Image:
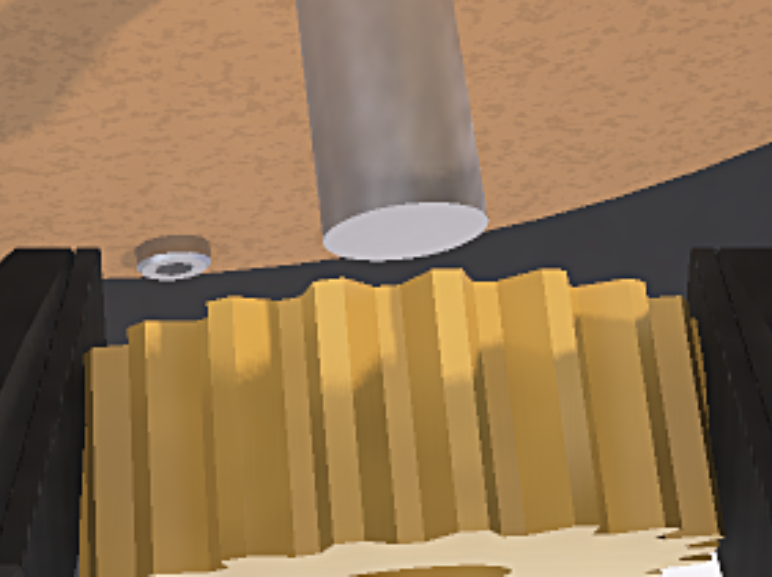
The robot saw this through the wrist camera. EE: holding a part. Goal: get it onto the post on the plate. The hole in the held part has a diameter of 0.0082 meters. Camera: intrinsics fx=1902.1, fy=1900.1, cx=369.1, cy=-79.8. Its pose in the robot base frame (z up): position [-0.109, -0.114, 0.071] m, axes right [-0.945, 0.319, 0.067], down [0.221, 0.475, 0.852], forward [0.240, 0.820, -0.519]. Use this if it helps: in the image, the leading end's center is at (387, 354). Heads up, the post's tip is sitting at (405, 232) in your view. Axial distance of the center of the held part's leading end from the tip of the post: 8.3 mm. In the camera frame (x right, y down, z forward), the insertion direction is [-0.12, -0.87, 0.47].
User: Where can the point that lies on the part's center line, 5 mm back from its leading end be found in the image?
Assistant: (398, 477)
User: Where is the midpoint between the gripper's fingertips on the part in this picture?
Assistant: (394, 325)
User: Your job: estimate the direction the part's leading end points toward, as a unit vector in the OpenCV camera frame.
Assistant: [-0.09, -0.90, 0.43]
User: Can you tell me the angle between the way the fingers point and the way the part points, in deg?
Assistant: 43 degrees
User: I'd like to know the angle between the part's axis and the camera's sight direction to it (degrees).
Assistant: 77 degrees
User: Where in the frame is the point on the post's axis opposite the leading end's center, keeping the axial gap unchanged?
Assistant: (429, 404)
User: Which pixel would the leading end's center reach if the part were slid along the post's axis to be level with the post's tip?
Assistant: (363, 167)
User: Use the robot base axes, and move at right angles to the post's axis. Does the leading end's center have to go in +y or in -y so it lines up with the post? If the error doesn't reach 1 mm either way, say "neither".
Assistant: +y
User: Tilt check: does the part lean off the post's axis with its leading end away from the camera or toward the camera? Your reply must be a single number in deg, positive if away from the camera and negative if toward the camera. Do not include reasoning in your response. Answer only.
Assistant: -3
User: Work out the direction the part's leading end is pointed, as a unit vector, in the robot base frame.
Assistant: [-0.01, -0.10, -0.99]
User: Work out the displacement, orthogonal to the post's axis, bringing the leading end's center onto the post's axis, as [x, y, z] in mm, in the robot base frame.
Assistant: [1.0, 9.4, -0.6]
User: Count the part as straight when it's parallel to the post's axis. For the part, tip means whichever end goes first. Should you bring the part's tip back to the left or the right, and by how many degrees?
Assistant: The left, 2°
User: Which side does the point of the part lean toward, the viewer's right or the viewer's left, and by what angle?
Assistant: The viewer's right, 2°
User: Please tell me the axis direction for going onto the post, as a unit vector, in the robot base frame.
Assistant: [0.03, -0.07, -1.00]
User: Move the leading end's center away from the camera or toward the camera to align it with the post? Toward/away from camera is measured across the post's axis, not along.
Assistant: away
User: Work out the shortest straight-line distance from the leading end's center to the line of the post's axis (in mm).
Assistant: 9.5 mm
